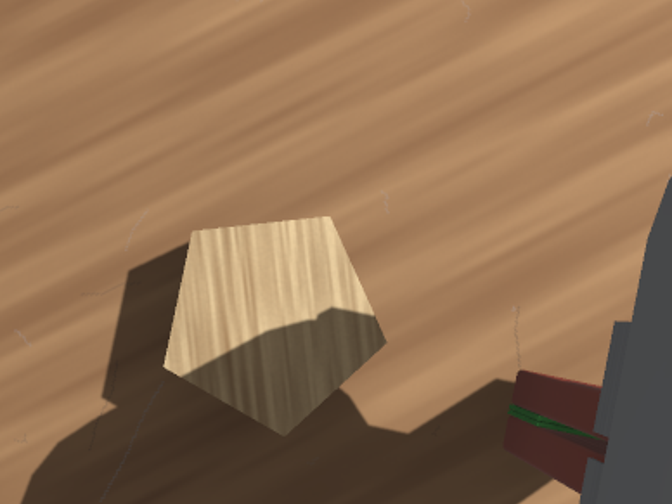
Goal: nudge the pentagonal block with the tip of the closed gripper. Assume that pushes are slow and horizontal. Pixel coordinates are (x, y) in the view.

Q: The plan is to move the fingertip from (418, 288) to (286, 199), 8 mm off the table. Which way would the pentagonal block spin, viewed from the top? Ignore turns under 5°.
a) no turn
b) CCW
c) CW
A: b
